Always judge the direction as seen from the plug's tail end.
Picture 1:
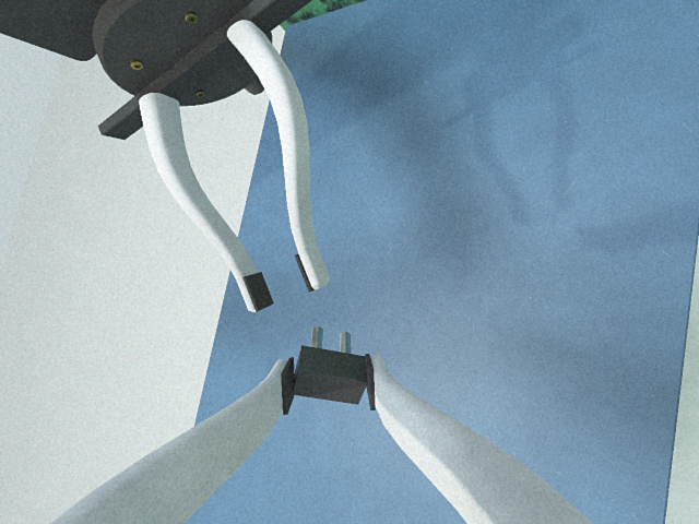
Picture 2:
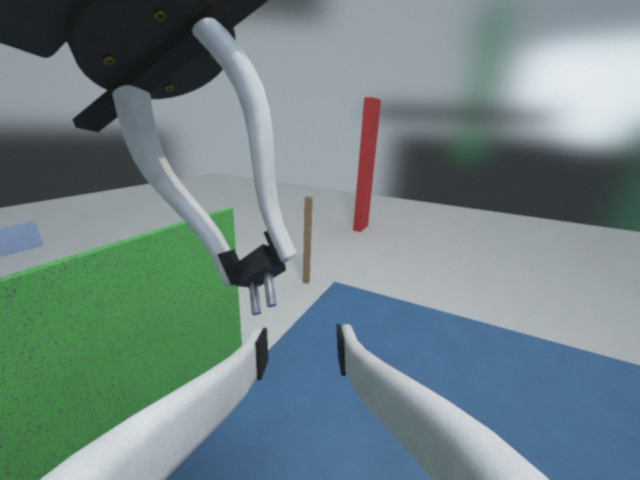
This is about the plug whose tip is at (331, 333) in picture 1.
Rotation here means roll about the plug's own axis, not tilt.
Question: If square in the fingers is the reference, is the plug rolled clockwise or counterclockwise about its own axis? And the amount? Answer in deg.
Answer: 16 degrees clockwise
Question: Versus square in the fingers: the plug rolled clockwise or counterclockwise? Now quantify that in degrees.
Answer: 16 degrees clockwise
